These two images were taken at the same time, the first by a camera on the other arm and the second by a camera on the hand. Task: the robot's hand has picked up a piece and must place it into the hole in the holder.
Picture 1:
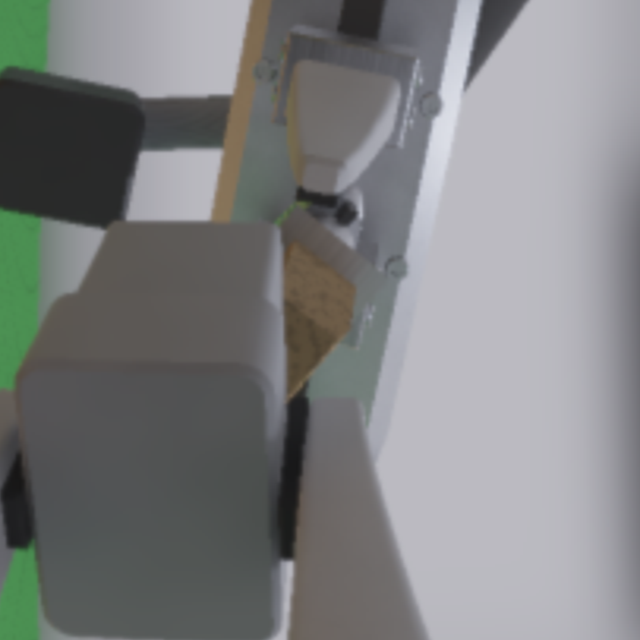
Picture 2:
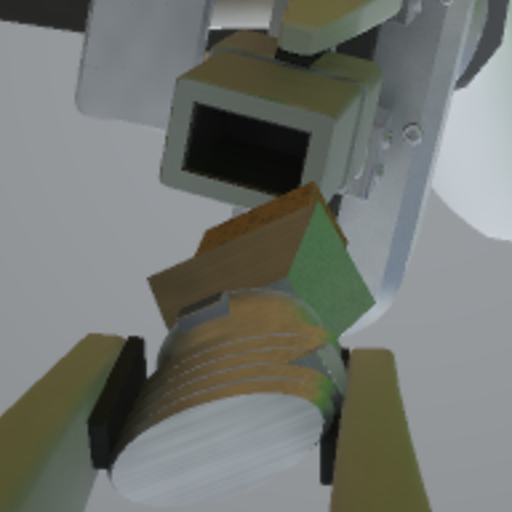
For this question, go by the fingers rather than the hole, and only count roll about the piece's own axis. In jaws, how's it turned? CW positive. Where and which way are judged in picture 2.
-28°
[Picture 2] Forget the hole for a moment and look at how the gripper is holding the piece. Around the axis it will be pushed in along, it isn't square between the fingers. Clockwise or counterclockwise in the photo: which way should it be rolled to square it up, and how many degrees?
clockwise, 28 degrees
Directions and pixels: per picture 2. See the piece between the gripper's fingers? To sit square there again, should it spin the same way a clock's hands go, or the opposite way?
It should spin the same way as a clock's hands, by 28°.
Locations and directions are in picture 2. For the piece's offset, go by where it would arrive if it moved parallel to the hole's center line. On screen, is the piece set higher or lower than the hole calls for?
lower
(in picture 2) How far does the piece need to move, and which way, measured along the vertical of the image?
8.4 mm toward the top
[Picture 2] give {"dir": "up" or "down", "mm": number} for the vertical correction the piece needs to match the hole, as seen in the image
{"dir": "up", "mm": 8.4}
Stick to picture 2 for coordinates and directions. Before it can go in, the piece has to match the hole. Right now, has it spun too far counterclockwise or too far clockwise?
counterclockwise
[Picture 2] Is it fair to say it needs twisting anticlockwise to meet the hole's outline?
No
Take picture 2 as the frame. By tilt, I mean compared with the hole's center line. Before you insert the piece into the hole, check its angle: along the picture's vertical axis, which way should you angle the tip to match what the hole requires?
Down
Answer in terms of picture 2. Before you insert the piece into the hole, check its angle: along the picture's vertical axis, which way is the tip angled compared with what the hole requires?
Up
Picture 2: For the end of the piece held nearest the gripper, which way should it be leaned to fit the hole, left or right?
left
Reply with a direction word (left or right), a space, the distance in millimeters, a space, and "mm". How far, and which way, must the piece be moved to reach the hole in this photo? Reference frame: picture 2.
left 7.4 mm
